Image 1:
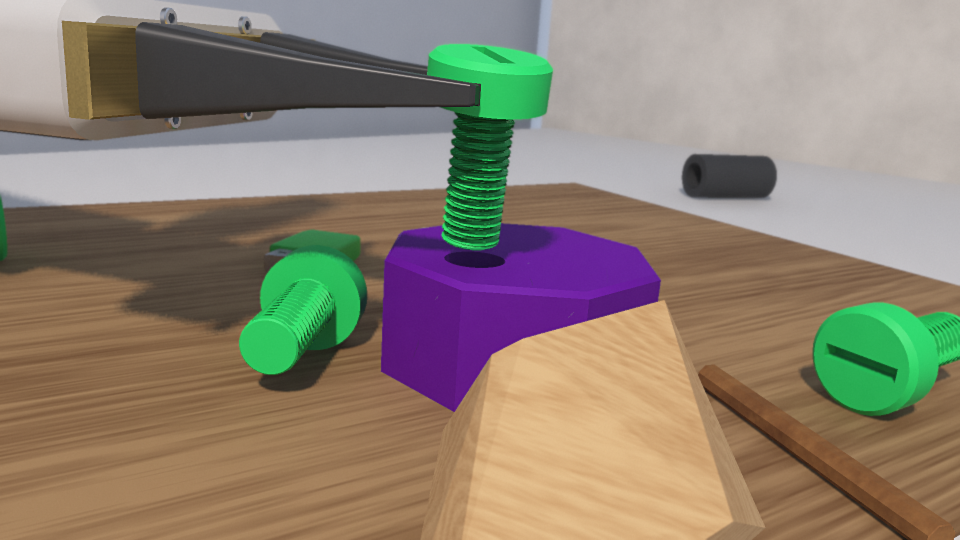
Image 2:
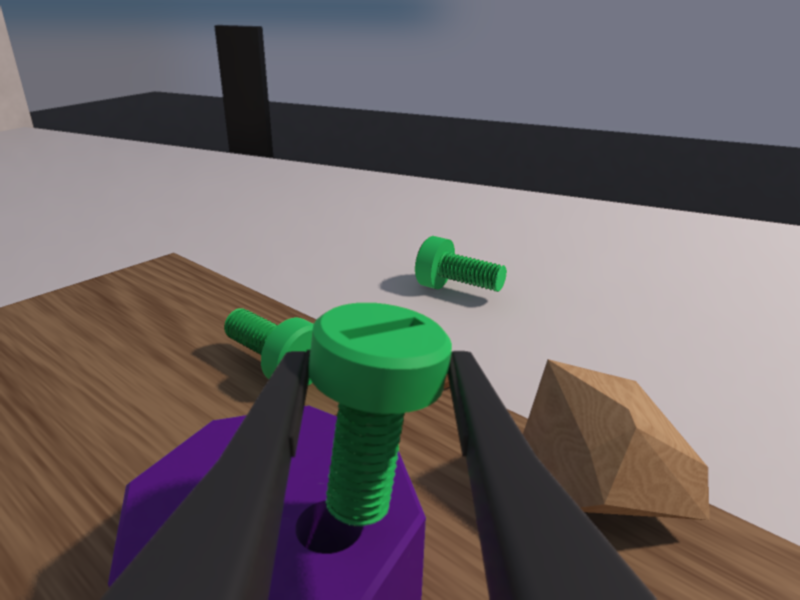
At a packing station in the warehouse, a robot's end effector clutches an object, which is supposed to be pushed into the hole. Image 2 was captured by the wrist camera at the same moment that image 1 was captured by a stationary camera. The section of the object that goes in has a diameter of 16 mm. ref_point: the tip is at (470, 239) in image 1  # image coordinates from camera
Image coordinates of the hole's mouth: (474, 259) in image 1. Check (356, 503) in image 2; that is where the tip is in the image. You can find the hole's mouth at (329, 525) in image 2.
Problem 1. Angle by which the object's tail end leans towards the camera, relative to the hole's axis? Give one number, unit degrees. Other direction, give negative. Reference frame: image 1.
9
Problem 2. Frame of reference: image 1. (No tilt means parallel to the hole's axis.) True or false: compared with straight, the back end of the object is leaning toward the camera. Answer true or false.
true
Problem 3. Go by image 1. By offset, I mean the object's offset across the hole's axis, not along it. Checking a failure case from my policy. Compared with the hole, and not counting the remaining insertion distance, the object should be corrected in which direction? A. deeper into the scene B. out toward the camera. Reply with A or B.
A
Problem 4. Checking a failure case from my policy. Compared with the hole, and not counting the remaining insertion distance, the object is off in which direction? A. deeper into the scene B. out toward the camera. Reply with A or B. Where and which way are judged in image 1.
B
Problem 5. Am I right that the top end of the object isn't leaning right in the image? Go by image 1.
No
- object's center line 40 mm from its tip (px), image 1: (487, 90)
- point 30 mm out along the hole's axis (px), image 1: (482, 151)
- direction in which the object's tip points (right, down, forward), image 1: [-0.11, 0.90, 0.42]
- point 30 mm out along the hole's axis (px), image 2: (324, 432)
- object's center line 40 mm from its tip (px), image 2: (378, 362)
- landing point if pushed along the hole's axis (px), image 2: (357, 524)
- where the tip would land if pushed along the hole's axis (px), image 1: (468, 265)
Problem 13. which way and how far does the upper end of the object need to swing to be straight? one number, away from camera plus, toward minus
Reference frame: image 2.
-4°
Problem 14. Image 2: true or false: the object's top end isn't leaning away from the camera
false
